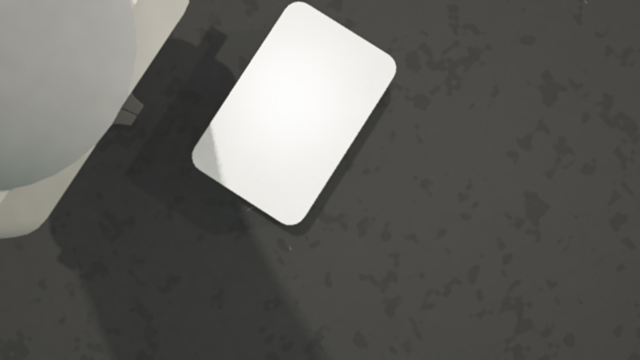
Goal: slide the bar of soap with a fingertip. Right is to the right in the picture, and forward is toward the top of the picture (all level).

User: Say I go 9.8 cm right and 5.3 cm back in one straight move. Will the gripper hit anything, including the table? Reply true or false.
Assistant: true
